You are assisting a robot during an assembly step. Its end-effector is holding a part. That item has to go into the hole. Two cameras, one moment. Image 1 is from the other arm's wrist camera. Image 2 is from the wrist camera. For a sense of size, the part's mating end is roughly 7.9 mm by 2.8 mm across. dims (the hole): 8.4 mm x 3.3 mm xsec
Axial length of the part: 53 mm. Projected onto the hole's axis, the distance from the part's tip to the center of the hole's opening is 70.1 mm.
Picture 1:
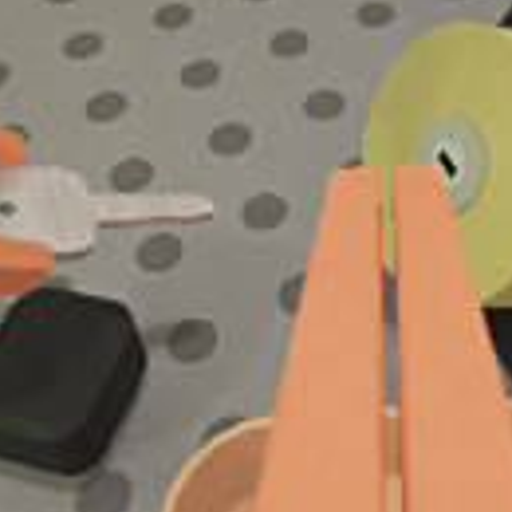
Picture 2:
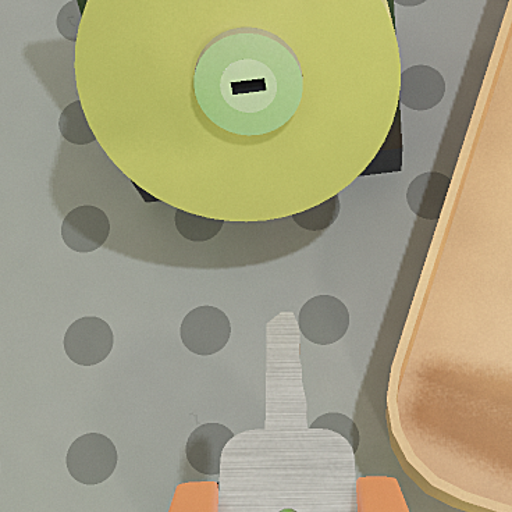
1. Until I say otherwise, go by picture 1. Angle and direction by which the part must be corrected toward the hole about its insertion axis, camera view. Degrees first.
7.2° counterclockwise
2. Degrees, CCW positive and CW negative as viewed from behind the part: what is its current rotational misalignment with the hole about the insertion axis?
-7.2°
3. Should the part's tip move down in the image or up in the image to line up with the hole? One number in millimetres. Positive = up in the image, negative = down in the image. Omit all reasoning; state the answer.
16
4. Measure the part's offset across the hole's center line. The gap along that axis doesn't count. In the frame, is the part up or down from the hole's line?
It's down from the line in the frame.
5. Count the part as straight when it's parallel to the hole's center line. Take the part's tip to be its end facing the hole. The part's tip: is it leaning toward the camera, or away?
toward
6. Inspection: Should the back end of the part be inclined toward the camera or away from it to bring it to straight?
The back end should be inclined 4.8° toward the camera.
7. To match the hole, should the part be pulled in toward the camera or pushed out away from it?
Pulled in
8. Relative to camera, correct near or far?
Near
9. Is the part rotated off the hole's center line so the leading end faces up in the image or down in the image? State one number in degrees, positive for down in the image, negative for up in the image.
-3.0
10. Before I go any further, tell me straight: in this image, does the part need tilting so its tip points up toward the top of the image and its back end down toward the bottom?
No
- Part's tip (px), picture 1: [210, 210]
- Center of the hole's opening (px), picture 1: [447, 164]
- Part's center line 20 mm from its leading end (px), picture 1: [130, 212]
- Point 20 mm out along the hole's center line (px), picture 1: [392, 159]
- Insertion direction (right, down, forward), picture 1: [0.74, 0.13, 0.65]
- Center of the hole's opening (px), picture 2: [248, 86]
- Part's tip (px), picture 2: [286, 317]
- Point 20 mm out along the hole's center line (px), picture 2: [247, 127]
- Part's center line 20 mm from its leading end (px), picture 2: [287, 394]
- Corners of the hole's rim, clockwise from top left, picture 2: [230, 82], [264, 77], [266, 90], [232, 94]
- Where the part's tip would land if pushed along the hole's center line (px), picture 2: [281, 140]
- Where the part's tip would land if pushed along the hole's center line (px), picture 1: [429, 219]
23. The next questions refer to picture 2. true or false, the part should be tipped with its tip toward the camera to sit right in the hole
false
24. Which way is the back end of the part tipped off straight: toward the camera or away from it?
The back end is tipped away from the camera.
